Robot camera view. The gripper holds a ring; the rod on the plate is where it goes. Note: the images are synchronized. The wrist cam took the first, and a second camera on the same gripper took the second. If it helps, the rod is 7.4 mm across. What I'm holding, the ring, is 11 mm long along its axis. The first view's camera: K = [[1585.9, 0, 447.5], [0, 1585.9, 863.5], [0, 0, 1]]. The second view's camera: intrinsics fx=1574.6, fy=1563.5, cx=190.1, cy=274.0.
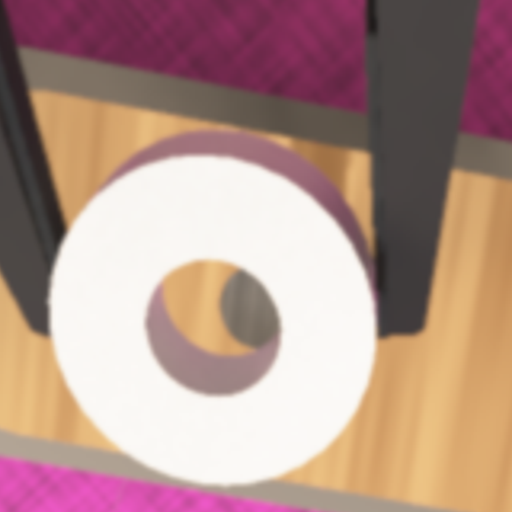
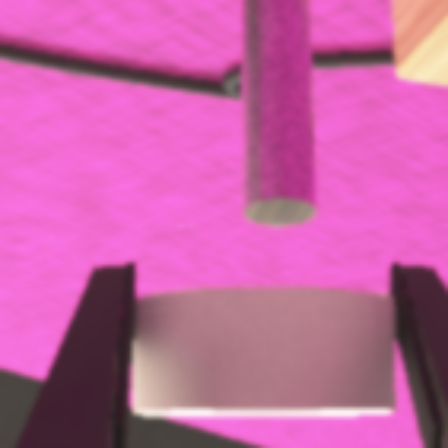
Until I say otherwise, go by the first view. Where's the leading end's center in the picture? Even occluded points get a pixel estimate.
(226, 291)

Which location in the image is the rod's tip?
(260, 307)

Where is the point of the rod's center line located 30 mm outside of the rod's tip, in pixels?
(222, 317)

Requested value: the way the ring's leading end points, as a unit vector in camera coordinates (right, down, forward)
[-0.02, -0.57, 0.82]

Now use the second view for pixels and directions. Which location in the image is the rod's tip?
(280, 213)

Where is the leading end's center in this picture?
(263, 298)

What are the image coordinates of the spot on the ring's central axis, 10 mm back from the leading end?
(264, 399)

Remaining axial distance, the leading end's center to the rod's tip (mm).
9.8 mm

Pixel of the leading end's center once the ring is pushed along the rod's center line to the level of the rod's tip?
(262, 207)

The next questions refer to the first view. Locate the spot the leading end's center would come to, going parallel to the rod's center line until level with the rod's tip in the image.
(238, 289)

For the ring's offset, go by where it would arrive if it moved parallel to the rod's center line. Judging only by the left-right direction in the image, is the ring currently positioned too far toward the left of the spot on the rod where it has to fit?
Yes

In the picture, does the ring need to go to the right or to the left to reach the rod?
It needs to go to the right.

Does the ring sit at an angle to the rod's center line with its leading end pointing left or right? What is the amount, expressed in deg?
0 deg

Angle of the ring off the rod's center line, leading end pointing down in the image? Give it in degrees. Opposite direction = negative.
-14

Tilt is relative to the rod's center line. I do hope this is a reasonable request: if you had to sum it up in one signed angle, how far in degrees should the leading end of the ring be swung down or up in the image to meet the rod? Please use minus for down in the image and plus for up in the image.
-14°

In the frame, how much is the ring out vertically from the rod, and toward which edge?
1.5 mm, toward the top edge

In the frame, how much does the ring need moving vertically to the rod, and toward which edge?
1.5 mm, toward the bottom edge

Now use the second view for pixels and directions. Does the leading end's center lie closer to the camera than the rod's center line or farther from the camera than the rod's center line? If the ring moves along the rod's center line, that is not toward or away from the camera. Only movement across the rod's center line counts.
closer
